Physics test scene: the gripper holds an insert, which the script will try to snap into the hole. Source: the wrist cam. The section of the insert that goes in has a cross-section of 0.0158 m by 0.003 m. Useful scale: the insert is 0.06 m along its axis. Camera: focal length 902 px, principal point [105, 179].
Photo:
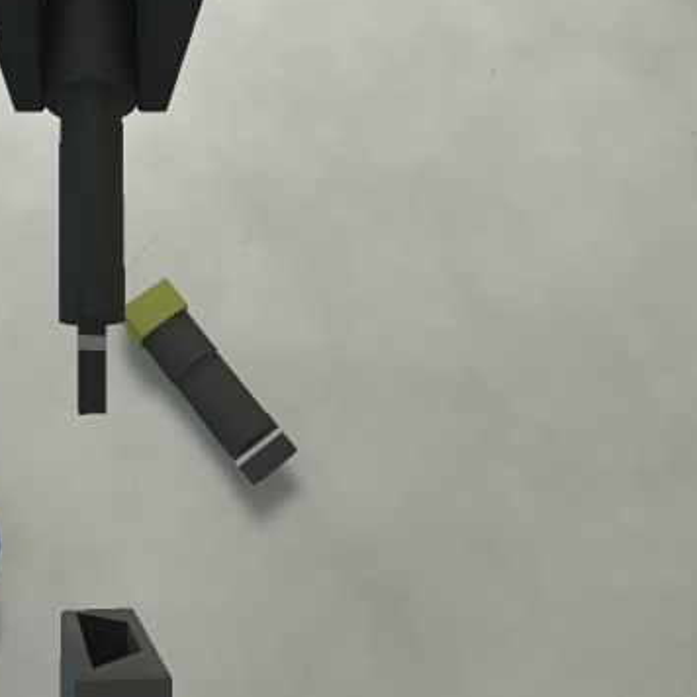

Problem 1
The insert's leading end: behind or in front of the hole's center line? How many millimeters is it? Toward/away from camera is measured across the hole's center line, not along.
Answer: 9.7 mm behind
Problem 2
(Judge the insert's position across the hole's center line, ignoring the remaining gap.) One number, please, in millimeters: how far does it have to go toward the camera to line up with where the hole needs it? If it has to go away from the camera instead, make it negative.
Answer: +9.7 mm
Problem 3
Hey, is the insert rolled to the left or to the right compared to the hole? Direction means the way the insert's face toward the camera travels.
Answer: left
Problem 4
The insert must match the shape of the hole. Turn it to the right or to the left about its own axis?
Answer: right
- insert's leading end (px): [92, 413]
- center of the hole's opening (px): [108, 636]
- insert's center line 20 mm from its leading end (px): [91, 231]
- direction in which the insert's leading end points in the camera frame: [0.01, 0.97, -0.23]
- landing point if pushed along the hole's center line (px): [93, 612]
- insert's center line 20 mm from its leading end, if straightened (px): [91, 231]
